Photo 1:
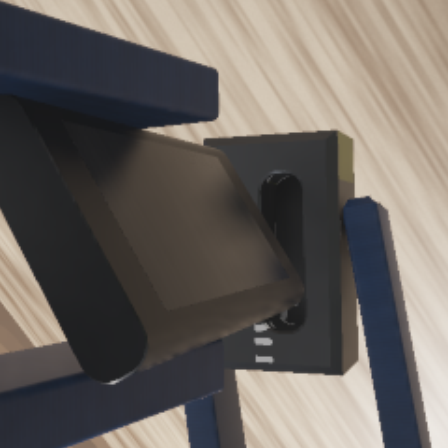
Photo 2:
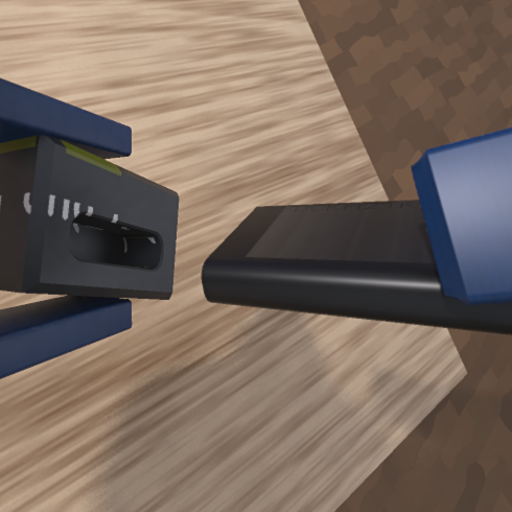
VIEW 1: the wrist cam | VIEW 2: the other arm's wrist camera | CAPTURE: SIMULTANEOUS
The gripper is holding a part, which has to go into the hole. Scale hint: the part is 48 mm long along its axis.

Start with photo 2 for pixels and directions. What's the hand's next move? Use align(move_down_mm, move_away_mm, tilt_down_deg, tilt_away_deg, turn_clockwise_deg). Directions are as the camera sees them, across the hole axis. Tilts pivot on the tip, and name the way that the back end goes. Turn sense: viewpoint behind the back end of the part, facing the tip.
align(-0.3, -3.9, 0, 0, 31)
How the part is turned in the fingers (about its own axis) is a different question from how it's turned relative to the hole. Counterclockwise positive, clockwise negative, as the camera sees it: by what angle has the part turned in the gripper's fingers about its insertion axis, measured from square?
31°
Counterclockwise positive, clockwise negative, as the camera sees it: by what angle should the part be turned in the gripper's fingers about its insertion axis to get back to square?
-31°
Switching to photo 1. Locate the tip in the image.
x=244, y=228
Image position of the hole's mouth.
x=281, y=252
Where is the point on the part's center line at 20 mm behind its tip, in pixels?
x=190, y=230
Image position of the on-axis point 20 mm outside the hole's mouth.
x=242, y=257
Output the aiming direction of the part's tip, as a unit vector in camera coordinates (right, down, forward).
[0.38, 0.02, 0.92]
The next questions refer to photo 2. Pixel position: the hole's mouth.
x=123, y=244
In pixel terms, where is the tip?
x=236, y=248
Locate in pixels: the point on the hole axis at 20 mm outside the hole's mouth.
x=237, y=246
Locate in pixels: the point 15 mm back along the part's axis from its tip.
x=350, y=251
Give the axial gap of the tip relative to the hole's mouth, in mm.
18
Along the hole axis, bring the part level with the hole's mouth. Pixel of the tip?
x=136, y=247
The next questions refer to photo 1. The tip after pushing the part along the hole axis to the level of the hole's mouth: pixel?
x=280, y=227
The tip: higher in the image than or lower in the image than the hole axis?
Higher
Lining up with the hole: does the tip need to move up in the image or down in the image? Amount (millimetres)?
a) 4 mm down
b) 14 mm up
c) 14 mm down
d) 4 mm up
a
